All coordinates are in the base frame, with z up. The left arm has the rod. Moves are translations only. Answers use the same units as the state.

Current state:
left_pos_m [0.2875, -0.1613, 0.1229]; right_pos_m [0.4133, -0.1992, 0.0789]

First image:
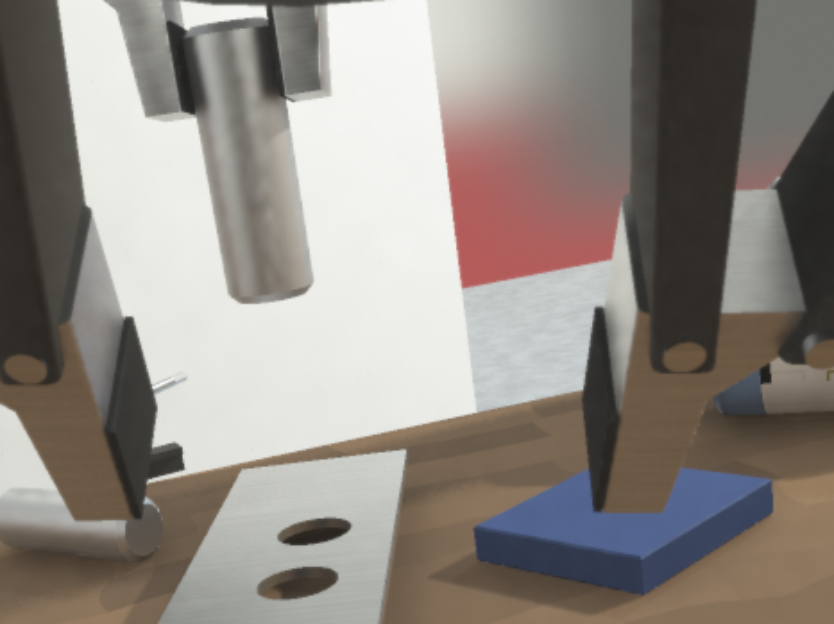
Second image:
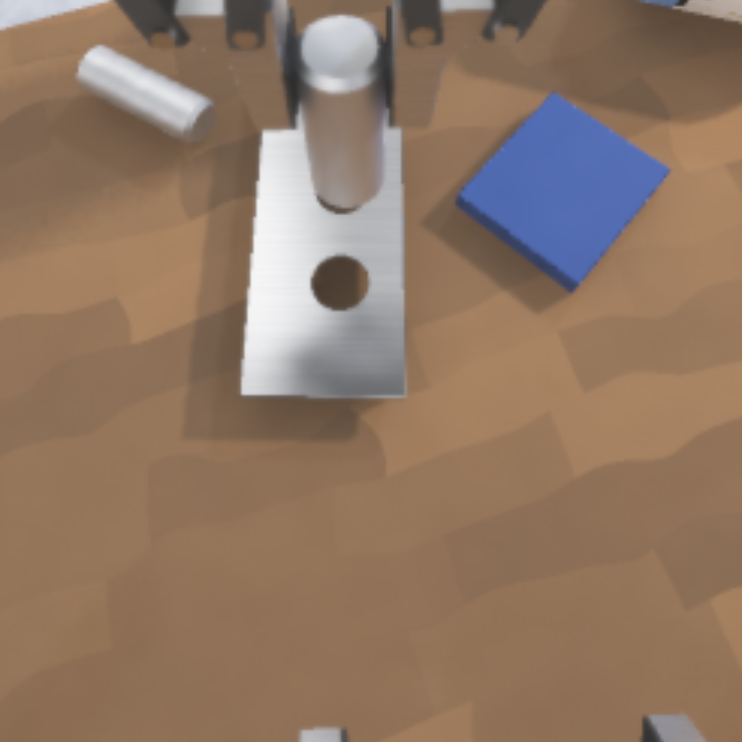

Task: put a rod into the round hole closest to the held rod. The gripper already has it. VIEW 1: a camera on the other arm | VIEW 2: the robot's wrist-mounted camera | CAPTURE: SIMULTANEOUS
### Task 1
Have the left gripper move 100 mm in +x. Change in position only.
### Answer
[0.1000, 0.0000, 0.0000]

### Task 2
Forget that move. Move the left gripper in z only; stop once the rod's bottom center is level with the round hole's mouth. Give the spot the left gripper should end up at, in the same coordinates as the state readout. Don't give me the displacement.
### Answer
[0.2875, -0.1613, 0.0549]
